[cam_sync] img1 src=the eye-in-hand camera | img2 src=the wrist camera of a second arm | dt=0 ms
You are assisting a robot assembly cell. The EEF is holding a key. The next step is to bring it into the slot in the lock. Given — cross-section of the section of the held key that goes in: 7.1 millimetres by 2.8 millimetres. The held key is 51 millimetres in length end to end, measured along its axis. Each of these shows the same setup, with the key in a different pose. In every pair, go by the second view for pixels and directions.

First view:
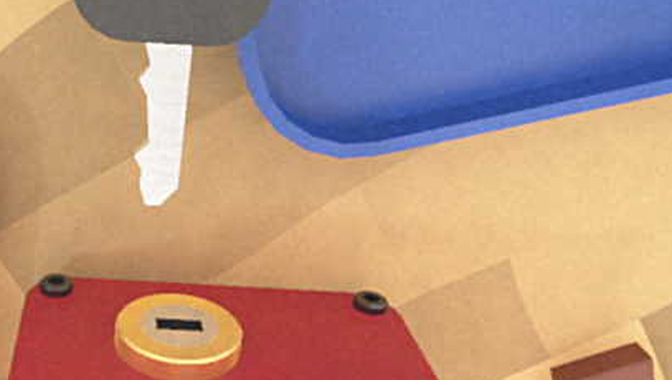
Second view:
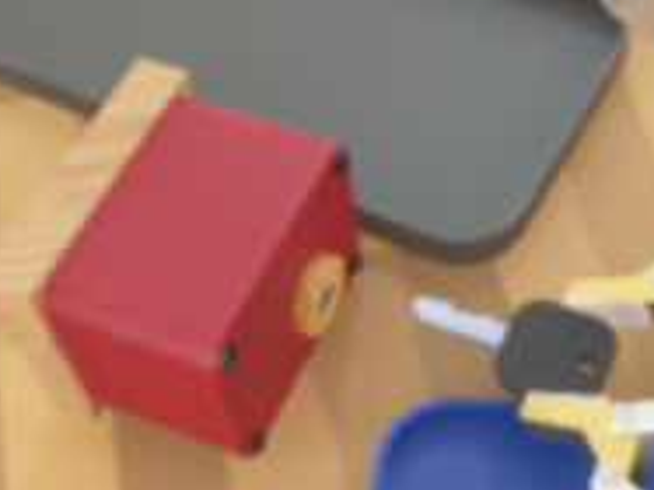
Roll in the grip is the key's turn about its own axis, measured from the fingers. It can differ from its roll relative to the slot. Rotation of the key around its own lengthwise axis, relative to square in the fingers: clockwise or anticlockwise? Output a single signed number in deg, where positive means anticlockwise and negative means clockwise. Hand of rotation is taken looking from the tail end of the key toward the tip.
0
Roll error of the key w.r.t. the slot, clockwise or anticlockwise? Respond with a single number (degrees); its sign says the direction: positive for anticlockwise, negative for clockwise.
0
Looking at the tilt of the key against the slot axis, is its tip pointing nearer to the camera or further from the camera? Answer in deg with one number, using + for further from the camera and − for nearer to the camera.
-2
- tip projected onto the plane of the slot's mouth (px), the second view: (336, 278)

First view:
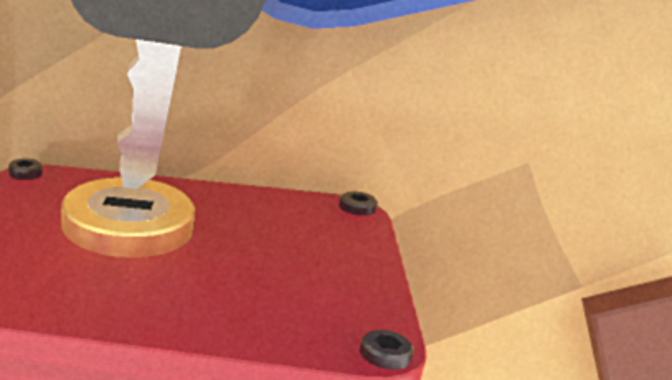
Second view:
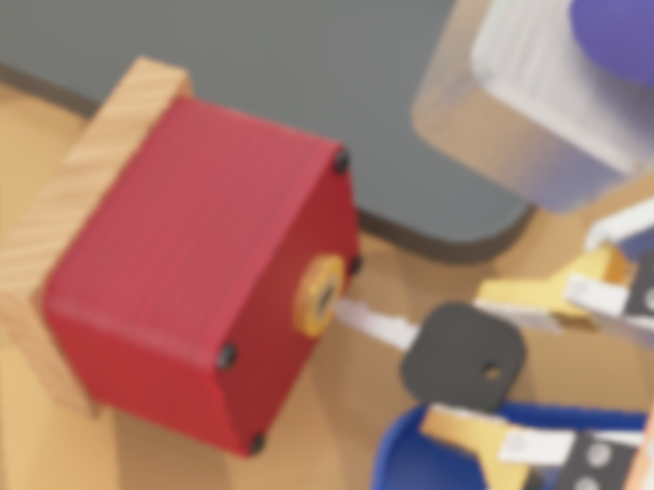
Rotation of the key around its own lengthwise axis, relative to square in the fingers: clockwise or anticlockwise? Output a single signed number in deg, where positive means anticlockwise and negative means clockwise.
0
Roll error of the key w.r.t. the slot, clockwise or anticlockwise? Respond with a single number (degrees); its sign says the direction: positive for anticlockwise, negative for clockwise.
10
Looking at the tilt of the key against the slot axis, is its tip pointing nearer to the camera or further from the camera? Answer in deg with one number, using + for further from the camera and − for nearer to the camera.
7
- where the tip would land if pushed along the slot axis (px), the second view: (327, 301)
